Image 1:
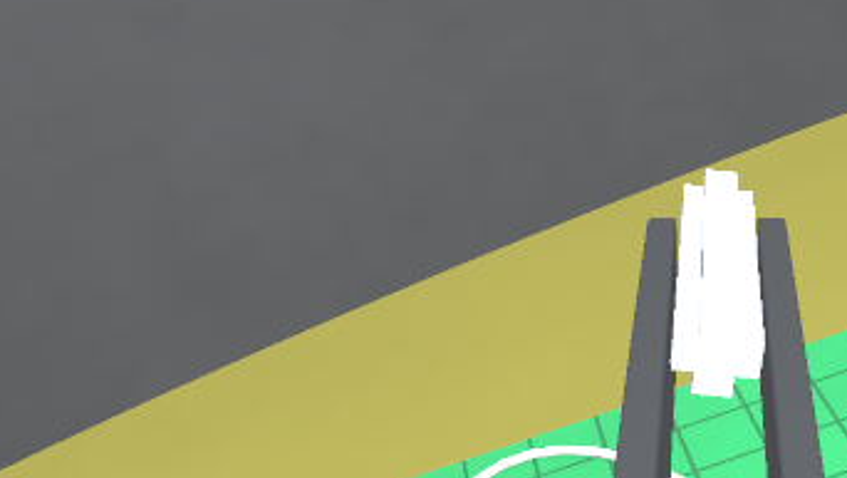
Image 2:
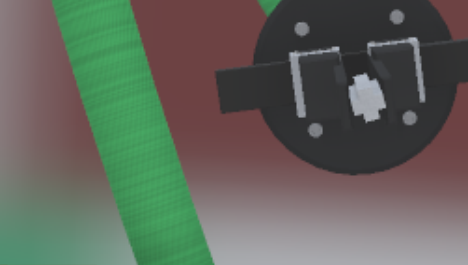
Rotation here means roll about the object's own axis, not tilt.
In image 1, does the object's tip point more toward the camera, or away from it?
Away
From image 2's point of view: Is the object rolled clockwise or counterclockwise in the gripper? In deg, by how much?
Counterclockwise, 7.6°
